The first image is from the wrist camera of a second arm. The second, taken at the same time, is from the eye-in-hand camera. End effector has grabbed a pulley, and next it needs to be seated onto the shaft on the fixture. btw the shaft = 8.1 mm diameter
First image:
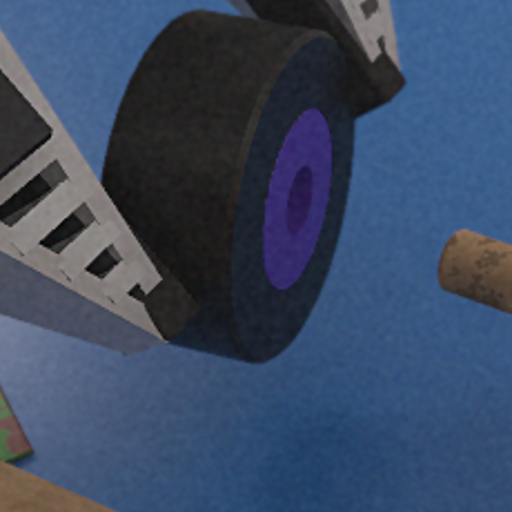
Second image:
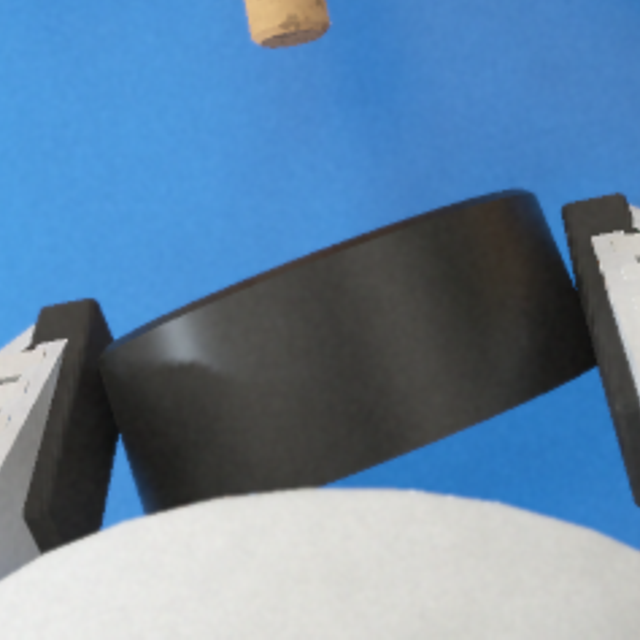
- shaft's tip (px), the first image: [449, 257]
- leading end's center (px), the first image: [299, 200]
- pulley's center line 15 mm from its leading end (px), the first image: [195, 178]
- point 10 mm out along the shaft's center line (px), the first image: [379, 233]
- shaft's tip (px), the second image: [292, 38]
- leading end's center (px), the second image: [317, 272]
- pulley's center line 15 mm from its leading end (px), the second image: [373, 425]
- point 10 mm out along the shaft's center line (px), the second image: [310, 136]
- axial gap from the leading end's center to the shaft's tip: 23.0 mm
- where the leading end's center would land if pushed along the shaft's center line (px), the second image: [276, 44]
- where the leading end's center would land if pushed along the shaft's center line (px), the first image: [455, 254]

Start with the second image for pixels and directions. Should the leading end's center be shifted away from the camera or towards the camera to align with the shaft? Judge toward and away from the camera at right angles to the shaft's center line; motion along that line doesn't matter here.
towards

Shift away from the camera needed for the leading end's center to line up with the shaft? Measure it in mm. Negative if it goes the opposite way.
-1.3

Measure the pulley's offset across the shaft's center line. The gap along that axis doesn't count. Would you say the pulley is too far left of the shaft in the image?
Yes

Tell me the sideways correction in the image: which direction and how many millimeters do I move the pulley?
Right, 1.6 mm

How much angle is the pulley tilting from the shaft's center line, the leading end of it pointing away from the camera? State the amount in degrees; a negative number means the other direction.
+2

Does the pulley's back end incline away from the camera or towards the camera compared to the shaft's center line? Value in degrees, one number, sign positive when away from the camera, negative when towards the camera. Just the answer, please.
-2
